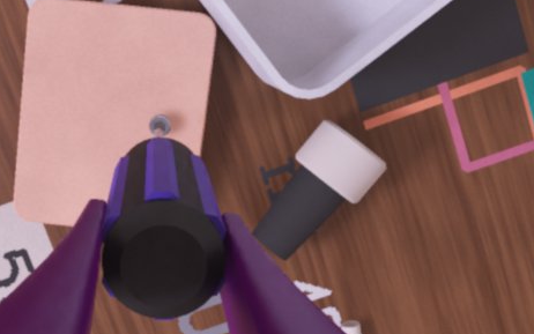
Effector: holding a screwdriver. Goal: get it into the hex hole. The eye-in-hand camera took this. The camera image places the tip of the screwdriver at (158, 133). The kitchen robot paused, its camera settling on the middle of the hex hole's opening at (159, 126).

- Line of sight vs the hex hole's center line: 8 degrees
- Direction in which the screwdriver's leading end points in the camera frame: [0.05, -0.23, 0.97]
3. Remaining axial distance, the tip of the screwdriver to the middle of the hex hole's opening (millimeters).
Unclear when looking along the axis: roughly 0 to 26 mm. A side view would help.
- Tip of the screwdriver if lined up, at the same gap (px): (160, 131)
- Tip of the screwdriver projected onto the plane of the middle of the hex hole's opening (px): (157, 129)
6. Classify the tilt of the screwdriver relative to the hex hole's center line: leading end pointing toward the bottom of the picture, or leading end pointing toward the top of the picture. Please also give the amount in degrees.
Up, 1 degree
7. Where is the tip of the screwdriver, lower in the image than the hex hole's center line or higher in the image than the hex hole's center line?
Lower
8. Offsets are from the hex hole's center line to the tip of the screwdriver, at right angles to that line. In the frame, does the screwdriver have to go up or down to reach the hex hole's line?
It has to go up in the frame.
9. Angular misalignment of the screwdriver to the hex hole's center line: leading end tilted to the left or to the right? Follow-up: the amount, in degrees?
Right, 1 degree
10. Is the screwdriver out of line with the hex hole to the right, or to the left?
left
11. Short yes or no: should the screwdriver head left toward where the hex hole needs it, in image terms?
No
